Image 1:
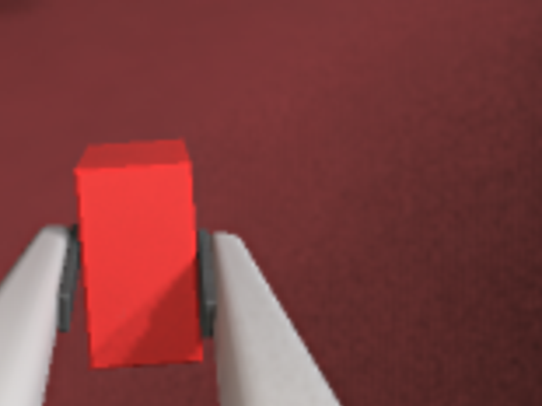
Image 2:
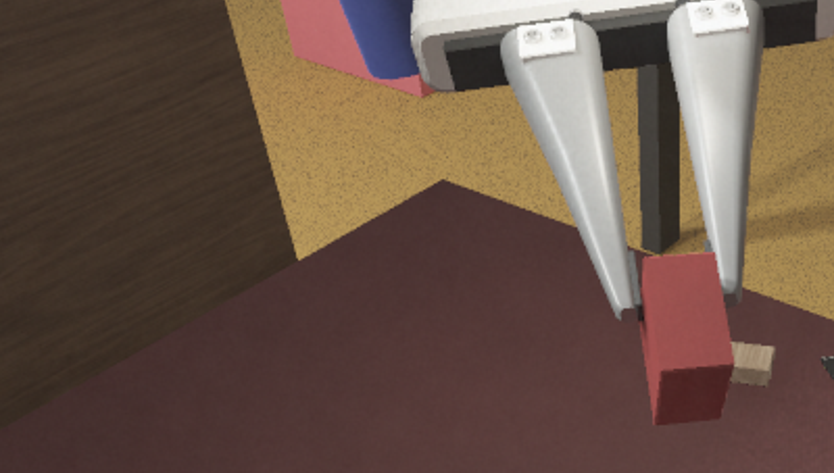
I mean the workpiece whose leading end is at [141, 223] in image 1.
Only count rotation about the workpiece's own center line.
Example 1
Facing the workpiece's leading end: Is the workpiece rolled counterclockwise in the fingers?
No

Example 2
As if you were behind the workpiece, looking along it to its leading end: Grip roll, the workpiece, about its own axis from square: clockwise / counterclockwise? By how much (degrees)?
6.8° counterclockwise

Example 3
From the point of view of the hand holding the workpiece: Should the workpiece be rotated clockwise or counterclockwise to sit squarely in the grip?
Clockwise

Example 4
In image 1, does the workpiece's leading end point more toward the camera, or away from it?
Away
